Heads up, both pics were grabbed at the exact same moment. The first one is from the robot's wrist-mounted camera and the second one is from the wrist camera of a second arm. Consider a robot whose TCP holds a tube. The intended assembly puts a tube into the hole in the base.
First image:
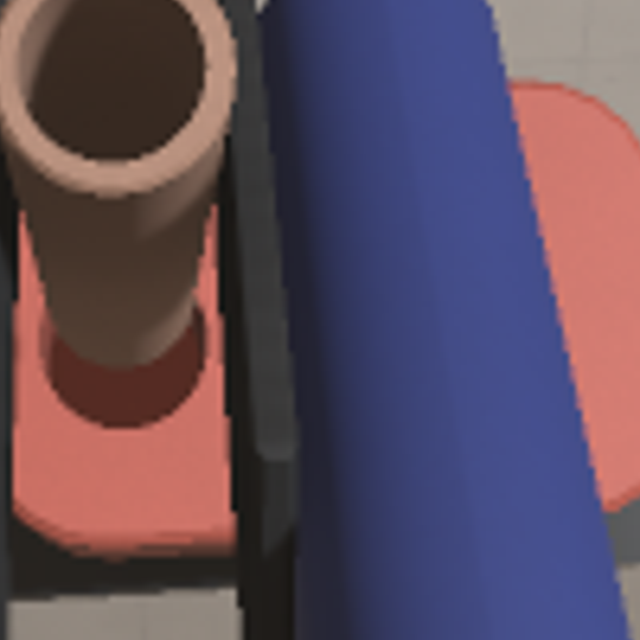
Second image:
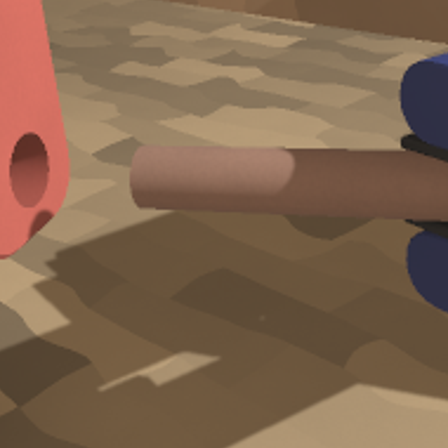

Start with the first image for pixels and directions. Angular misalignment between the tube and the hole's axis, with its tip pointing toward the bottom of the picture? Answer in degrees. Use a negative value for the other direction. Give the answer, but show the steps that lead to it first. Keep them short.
Tip at (119, 288)
50 mm back along its center line: (115, 177)
If it were straight, that would be at (112, 176)
The difference has a component of 1.3 px toward the bottom of the picture
At about 18.51 px/mm, that's 1.3 / 18.51 = 0.1 mm
Its tail end leans asin(0.1 / 50) = 0° that way
Answer: 0
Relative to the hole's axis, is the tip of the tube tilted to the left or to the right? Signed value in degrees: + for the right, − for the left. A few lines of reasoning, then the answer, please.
Tip at (119, 288)
50 mm back along its center line: (115, 177)
If it were straight, that would be at (112, 176)
The difference has a component of 3.1 px to the right
At about 18.09 px/mm, that's 3.1 / 18.09 = 0.2 mm
Its tail end leans asin(0.2 / 50) = 0° that way
Answer: 0
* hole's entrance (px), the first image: (123, 339)
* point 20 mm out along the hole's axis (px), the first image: (121, 311)
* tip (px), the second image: (143, 177)
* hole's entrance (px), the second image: (30, 170)
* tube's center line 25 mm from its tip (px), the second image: (280, 181)
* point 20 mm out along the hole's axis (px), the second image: (129, 173)
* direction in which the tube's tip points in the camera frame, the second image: [-0.94, -0.03, 0.33]
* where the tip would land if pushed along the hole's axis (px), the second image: (26, 173)
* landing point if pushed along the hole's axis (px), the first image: (122, 323)
